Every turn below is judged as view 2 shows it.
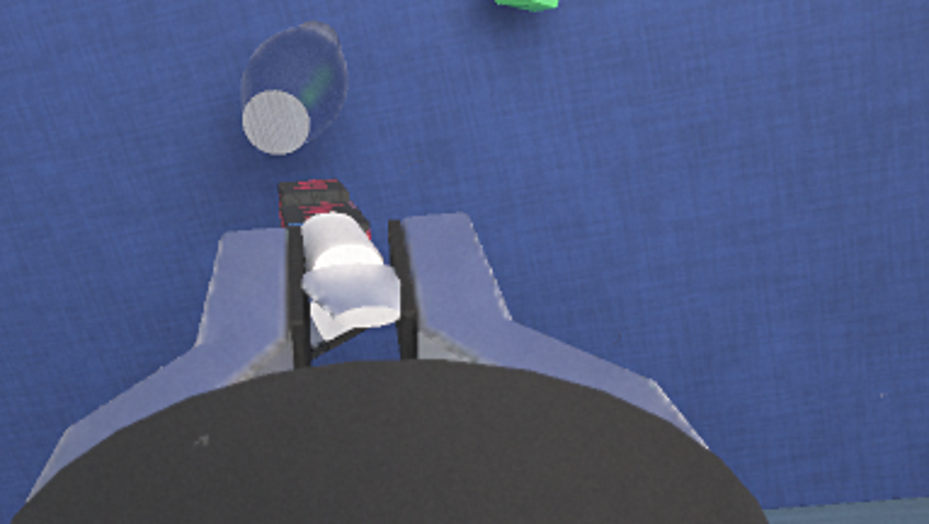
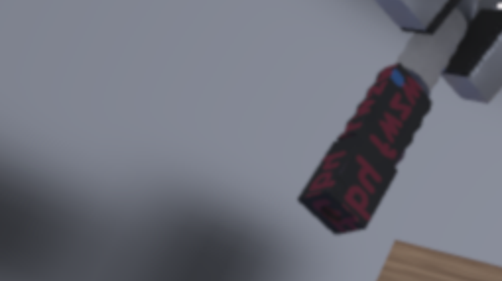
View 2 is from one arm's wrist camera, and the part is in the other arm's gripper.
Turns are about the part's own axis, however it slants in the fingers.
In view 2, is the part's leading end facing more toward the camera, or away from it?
toward
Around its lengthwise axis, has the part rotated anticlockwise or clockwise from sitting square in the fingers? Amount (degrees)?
anticlockwise, 2 degrees
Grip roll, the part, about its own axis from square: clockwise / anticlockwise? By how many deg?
anticlockwise, 2 degrees
